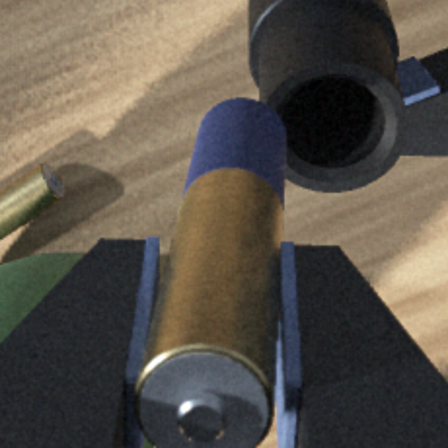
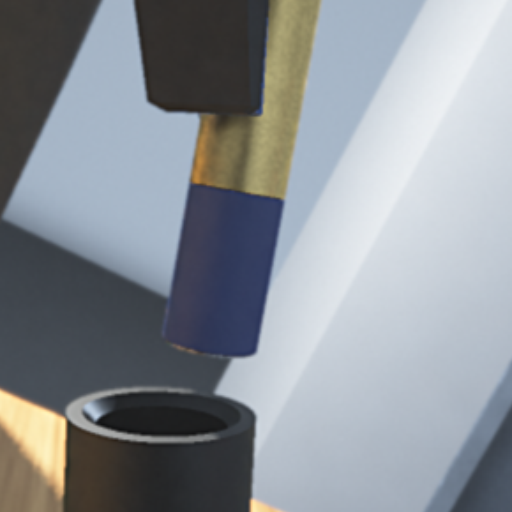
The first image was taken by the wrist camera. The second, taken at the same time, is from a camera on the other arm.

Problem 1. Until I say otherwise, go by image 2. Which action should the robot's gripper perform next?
Tilt the grasped cell's tail end 7 deg left, pivoting on its tip. Shift the grasped cell 4.5 mm left and 10.4 mm closer to the camera. Then push it straight in.
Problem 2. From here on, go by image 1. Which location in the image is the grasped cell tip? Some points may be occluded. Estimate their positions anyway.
[242, 137]
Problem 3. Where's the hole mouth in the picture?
[334, 129]
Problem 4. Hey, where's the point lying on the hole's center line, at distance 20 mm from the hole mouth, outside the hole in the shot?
[349, 236]
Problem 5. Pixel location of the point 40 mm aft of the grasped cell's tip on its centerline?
[208, 373]
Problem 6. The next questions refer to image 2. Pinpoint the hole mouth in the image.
[162, 412]
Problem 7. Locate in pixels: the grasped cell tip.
[209, 347]
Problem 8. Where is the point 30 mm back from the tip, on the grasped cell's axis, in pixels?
[258, 70]
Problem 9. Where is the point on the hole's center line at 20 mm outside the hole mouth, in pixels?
[171, 206]
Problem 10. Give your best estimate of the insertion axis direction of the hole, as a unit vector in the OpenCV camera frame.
[-0.05, 0.99, 0.11]
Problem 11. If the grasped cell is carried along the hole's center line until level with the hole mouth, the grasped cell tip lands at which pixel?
[207, 386]
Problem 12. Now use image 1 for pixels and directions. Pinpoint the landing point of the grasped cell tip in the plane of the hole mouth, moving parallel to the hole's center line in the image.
[242, 117]
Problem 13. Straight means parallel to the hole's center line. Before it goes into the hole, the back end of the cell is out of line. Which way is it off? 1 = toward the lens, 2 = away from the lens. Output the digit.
1
